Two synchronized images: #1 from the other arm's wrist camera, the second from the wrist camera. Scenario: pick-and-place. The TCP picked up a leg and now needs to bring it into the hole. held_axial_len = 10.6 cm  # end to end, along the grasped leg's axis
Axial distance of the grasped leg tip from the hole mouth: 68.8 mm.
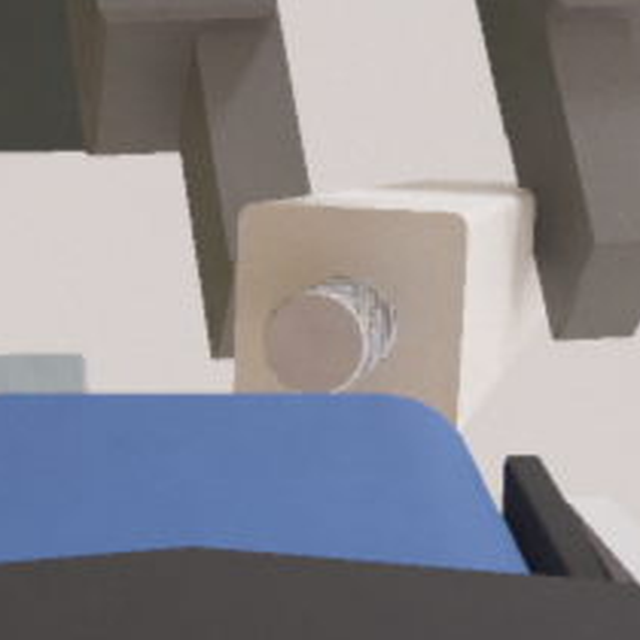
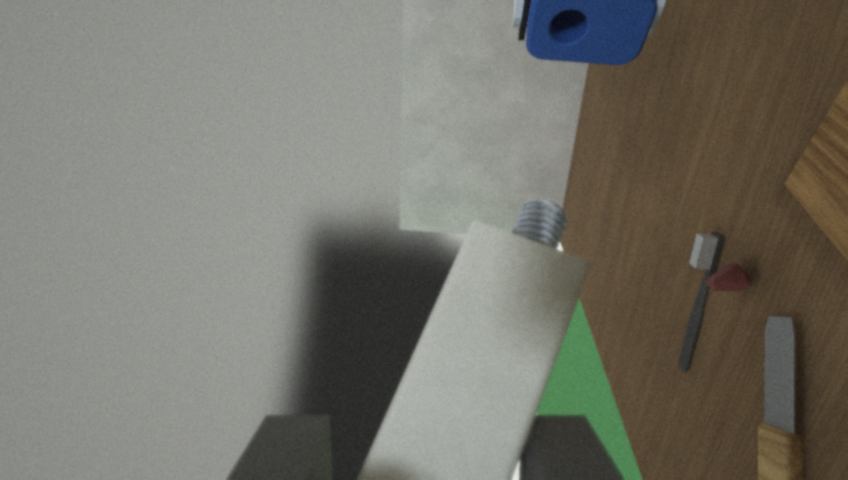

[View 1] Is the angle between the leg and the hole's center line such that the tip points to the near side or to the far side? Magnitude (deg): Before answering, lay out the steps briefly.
Tip at [313, 344]
50 mm back along its center line: [414, 288]
If it were straight, that would be at [290, 256]
The difference has a component of 53.4 px to the far side
At about 8.89 px/mm, that's 53.4 / 8.89 = 6.0 mm
Its tail end leans asin(6.0 / 50) = 7° that way, so its tip points to the near side
=> near side, 7 deg

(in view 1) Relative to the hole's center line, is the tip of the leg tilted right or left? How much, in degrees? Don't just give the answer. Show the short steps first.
Tip at [313, 344]
50 mm back along its center line: [414, 288]
If it were straight, that would be at [290, 256]
The difference has a component of 115.7 px right
At about 8.98 px/mm, that's 115.7 / 8.98 = 12.9 mm
Its tail end leans asin(12.9 / 50) = 15° that way, so its tip points left
=> left, 15 deg

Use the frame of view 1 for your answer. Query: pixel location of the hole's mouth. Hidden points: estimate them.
[285, 570]

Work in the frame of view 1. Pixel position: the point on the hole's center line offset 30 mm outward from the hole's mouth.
[269, 451]

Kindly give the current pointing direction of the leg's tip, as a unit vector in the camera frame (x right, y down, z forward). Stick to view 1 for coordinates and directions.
[-0.28, 0.28, -0.92]

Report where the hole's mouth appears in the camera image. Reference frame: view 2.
[568, 28]

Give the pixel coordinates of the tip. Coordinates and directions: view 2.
[545, 212]

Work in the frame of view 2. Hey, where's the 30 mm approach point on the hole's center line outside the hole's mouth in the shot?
[569, 95]

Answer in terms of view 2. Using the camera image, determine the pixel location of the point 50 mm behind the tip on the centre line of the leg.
[450, 444]

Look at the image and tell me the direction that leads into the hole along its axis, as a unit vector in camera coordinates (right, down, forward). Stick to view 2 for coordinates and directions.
[0.16, -0.83, 0.54]

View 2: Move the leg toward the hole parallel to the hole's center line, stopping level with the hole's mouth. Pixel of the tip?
[550, 25]

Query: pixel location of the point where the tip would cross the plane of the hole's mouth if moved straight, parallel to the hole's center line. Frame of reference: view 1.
[372, 566]
